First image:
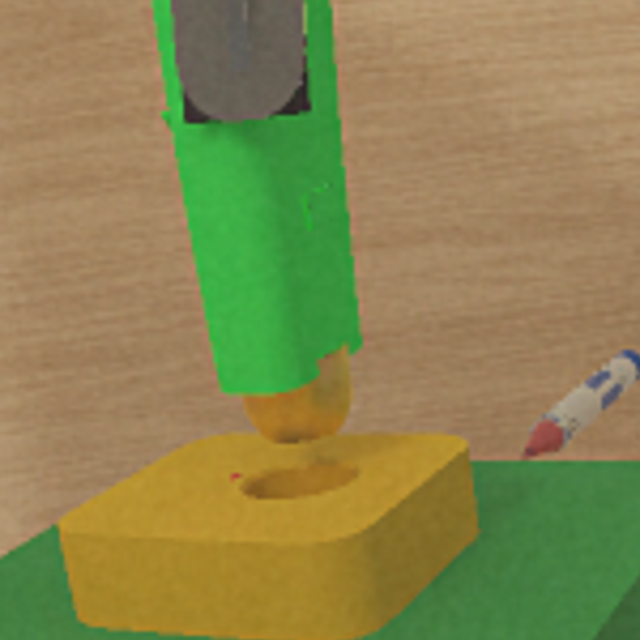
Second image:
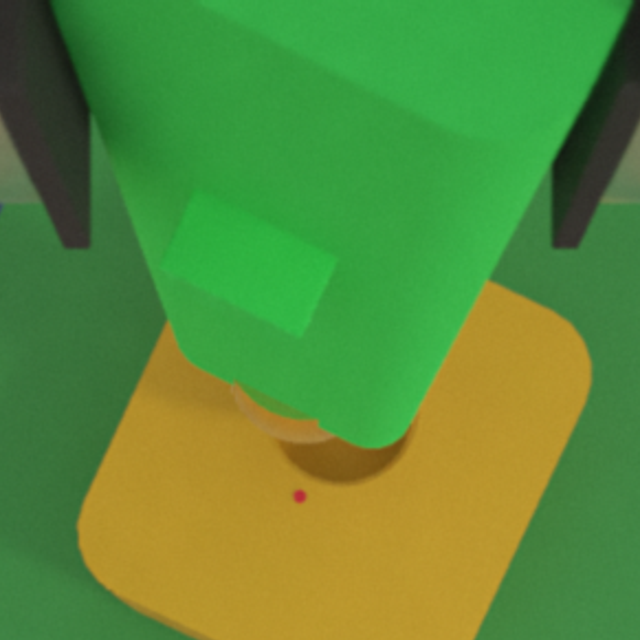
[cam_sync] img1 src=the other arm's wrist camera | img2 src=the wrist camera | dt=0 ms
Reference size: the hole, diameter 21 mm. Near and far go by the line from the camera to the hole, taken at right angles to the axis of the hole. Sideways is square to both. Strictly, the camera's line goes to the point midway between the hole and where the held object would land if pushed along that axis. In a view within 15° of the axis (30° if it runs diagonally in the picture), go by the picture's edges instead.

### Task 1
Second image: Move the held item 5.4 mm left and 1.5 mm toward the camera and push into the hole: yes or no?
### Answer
No. That move goes the wrong way. Shift the held item 5.4 mm right and 1.5 mm toward the camera. Then guide it straight in.
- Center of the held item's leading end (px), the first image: (303, 429)
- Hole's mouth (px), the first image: (300, 478)
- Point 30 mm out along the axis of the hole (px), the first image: (276, 317)
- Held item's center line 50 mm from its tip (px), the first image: (263, 159)
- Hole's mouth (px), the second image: (341, 407)
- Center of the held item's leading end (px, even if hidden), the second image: (303, 377)
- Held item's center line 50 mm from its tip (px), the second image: (312, 184)
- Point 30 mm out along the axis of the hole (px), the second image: (346, 320)
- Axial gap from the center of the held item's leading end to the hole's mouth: 7.7 mm
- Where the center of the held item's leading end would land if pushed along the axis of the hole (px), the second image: (304, 397)
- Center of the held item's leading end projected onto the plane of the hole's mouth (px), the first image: (309, 469)
